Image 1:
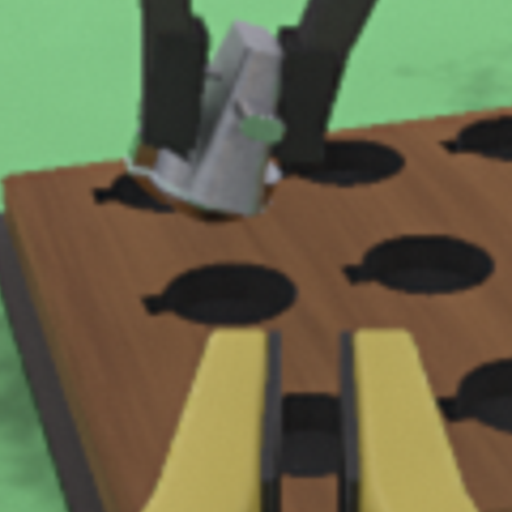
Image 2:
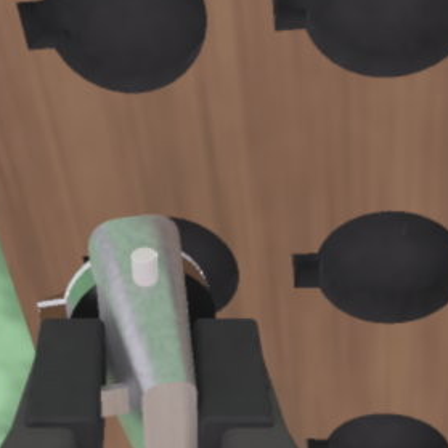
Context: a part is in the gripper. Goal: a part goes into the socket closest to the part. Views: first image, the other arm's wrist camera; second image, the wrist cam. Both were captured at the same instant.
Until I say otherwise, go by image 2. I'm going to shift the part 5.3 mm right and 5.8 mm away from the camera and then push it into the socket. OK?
Not yet. Swing the part's back end 19° left and 9° away from the camera, pivoting on its leading end. Twist it 7° counterclockwise, as seen from its back end. Then make that move, and push it straight in.
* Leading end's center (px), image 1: (199, 210)
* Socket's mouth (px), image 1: (229, 293)
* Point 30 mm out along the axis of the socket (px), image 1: (224, 122)
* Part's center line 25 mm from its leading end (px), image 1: (248, 67)
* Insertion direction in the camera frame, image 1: [0.04, 0.85, 0.52]
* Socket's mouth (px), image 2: (170, 271)
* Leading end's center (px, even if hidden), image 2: (131, 285)
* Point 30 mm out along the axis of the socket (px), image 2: (134, 413)
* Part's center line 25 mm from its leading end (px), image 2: (163, 406)
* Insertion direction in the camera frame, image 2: [0.18, -0.59, 0.79]
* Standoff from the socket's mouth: 12.0 mm
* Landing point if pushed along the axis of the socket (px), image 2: (146, 236)
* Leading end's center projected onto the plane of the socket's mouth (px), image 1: (202, 276)
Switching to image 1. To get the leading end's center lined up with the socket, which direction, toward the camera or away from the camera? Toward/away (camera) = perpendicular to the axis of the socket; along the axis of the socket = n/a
Toward
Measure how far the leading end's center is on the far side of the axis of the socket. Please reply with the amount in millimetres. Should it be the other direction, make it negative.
6.4
